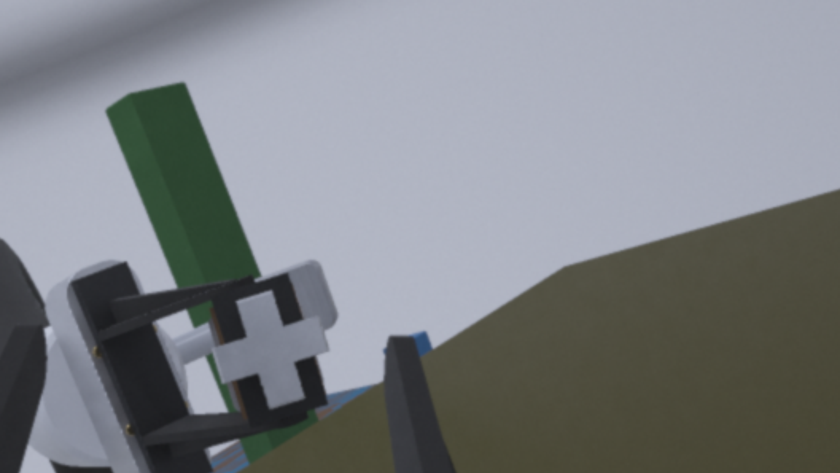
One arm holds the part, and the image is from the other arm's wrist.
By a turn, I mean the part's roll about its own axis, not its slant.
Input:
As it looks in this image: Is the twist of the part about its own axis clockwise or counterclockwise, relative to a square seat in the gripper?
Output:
clockwise

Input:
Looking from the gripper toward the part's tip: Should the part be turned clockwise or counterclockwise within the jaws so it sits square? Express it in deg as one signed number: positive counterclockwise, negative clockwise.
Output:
-4.7
